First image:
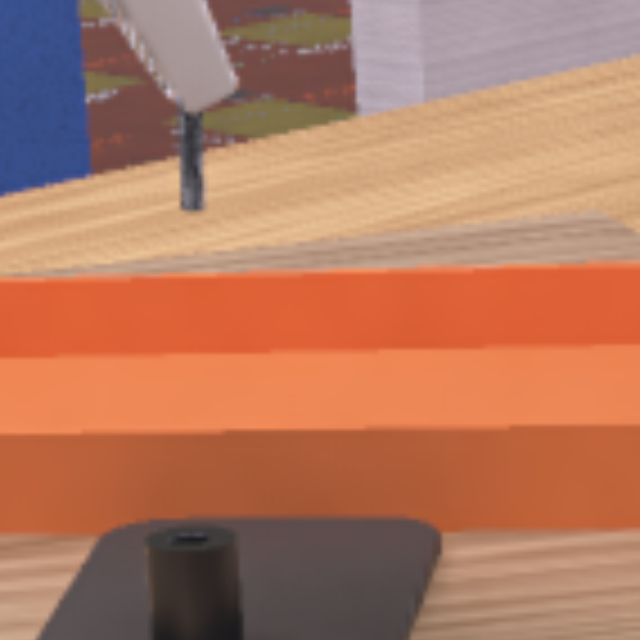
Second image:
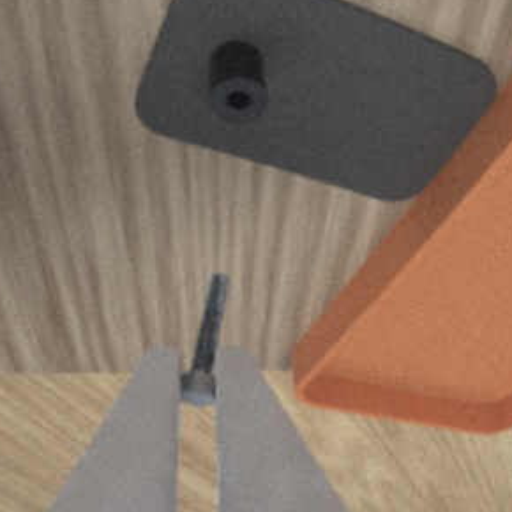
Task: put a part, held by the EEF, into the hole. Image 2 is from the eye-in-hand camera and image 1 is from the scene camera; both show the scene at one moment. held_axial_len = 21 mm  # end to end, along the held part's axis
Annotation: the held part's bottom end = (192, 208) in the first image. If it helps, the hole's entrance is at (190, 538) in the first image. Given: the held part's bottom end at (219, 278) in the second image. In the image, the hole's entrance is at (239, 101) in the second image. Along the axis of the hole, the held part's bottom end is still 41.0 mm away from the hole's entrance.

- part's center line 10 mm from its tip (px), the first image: (190, 128)
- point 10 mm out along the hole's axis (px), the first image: (184, 457)
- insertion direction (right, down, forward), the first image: [0.09, 0.98, 0.16]
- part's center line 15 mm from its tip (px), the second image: (202, 363)
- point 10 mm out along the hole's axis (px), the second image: (241, 134)
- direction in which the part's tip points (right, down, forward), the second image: [0.17, -0.80, 0.58]
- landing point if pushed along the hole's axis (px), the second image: (215, 111)
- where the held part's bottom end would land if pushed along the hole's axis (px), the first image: (217, 545)
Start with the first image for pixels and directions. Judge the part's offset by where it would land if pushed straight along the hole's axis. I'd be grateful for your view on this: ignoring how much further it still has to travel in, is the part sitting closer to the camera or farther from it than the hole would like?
closer
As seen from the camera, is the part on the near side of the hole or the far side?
near
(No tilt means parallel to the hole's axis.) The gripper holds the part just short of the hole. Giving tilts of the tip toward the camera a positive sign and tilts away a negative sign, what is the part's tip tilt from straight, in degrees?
-10°
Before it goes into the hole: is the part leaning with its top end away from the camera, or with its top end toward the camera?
toward
